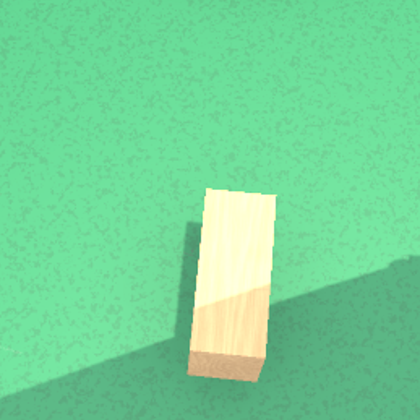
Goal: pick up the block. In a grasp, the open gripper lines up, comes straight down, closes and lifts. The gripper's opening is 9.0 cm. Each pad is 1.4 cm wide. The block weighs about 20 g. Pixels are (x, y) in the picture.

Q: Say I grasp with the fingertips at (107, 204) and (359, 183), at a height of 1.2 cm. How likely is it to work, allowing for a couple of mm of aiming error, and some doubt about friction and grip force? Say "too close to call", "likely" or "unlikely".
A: too close to call
